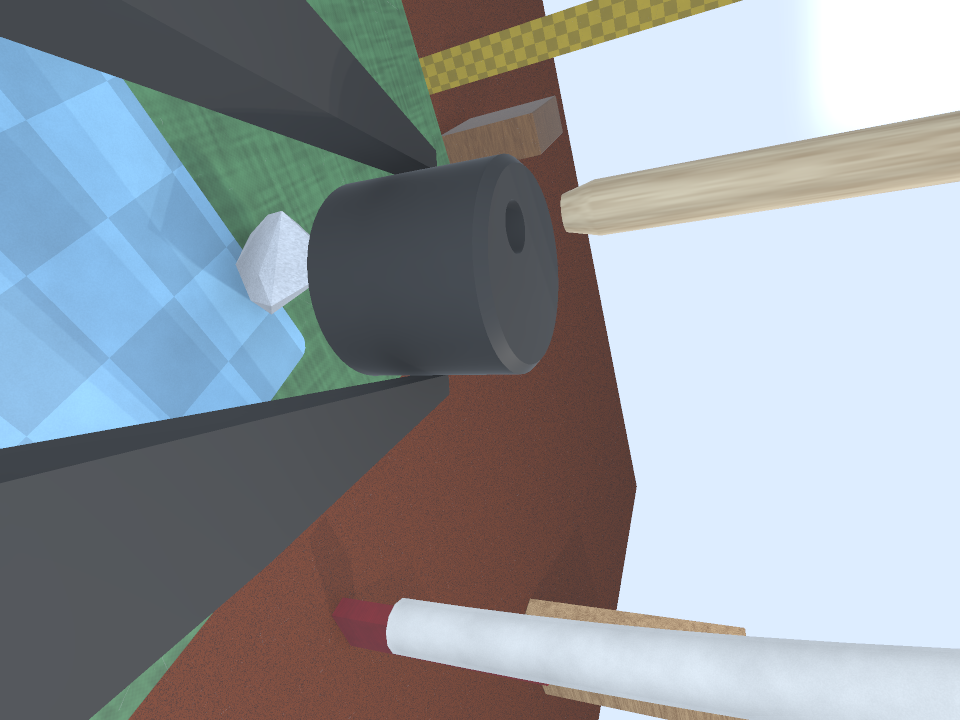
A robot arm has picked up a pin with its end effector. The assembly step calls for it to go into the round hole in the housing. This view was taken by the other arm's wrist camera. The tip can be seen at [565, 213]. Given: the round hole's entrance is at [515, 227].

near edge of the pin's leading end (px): [561, 213]
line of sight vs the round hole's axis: 69.3°
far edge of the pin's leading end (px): [568, 212]
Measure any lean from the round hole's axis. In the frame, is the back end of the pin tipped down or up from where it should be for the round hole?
up
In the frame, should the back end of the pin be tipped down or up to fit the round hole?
down
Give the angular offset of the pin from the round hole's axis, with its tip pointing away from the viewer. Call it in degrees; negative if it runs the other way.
-4.1
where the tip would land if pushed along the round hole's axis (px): [515, 220]
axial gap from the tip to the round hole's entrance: 1.1 cm
